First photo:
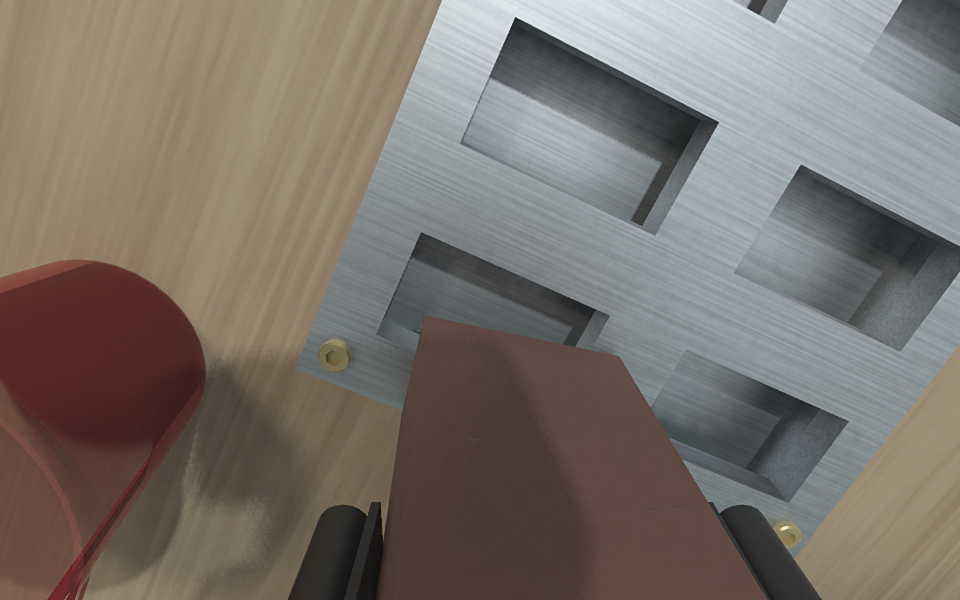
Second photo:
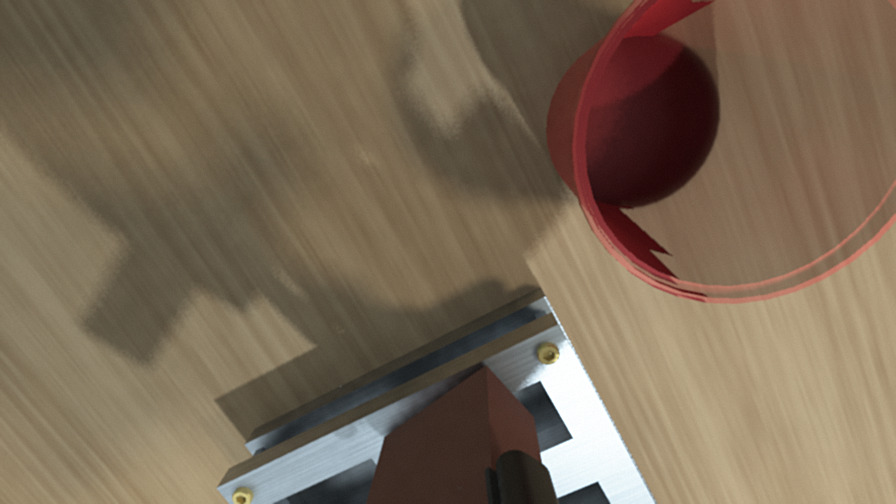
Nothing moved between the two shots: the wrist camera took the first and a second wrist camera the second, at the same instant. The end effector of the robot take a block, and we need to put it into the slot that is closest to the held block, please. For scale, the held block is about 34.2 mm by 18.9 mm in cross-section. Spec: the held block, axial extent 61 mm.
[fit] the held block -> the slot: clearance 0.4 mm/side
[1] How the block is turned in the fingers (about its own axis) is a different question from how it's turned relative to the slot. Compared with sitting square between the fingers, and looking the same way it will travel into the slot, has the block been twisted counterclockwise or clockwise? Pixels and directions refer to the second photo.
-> clockwise
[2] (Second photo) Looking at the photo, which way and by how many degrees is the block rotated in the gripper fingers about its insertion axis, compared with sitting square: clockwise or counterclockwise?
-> clockwise, 14°
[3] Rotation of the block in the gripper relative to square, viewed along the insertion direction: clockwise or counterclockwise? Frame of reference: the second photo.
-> Clockwise
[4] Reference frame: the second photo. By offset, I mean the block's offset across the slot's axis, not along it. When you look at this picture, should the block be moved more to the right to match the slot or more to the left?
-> right
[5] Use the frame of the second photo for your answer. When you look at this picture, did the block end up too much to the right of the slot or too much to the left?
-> left
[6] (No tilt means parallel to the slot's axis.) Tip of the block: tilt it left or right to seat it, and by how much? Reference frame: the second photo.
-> Left by 2°
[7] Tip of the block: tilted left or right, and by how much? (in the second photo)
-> Right by 2°
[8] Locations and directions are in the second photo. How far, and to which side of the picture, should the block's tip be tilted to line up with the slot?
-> 2° to the left
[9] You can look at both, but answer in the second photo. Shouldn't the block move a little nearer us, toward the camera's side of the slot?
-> No
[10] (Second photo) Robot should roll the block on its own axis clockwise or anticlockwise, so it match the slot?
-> clockwise
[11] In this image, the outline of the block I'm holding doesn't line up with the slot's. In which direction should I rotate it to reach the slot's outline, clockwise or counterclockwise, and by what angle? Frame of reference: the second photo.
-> Clockwise, 11°.
